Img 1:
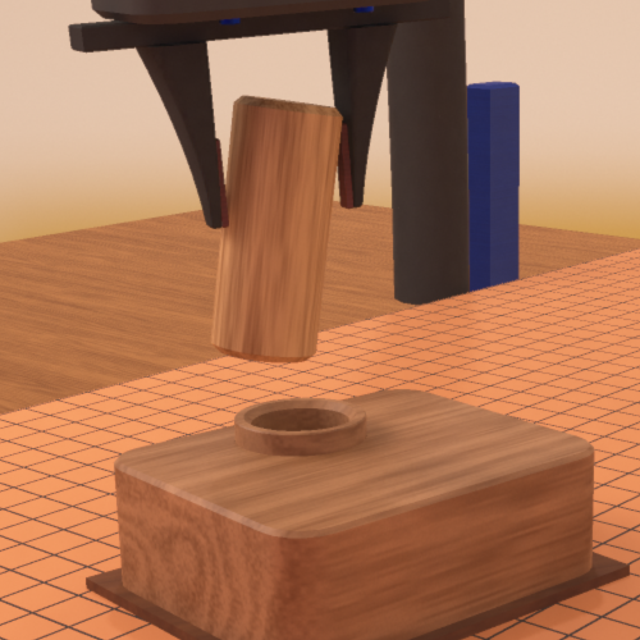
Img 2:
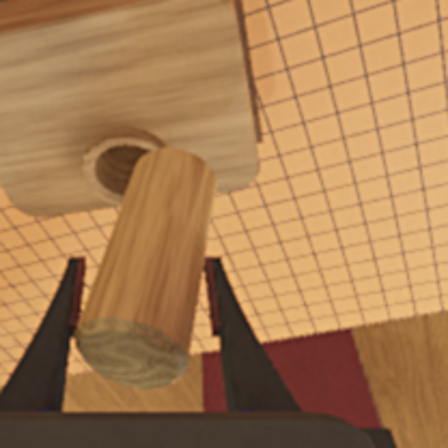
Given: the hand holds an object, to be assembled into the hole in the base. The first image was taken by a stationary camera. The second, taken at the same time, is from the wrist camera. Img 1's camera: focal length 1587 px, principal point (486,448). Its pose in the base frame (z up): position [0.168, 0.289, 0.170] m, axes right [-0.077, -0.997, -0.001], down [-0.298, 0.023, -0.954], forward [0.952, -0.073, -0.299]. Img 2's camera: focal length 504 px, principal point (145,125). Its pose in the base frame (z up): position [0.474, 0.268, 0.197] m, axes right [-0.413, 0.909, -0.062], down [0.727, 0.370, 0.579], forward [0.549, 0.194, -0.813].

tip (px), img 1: (262,353)
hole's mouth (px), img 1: (300,414)
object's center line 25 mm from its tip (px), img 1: (272,258)
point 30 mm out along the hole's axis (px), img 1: (296,310)
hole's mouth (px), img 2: (128,174)
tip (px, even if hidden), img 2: (175,176)
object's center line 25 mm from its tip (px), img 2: (161,232)
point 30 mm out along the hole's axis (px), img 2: (120,231)
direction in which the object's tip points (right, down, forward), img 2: [0.22, -0.57, 0.79]
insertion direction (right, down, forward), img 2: [0.06, -0.58, 0.81]
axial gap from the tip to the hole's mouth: 25 mm
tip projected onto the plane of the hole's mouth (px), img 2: (176,133)
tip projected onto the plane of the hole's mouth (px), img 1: (266,444)
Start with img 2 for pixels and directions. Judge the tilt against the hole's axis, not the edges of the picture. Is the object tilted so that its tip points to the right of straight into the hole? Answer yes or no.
yes
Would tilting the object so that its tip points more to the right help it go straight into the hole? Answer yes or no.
no
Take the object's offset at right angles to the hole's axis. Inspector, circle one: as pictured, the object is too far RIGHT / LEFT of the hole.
Right
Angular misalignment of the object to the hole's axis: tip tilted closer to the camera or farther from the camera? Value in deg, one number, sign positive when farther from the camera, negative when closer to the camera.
-1
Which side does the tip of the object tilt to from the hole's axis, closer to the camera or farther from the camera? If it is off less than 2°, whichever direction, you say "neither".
neither
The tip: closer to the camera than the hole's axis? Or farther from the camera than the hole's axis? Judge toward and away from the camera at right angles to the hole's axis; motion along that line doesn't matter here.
closer
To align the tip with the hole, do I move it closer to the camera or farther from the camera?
farther
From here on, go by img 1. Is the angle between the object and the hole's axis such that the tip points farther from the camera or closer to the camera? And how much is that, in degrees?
4° closer
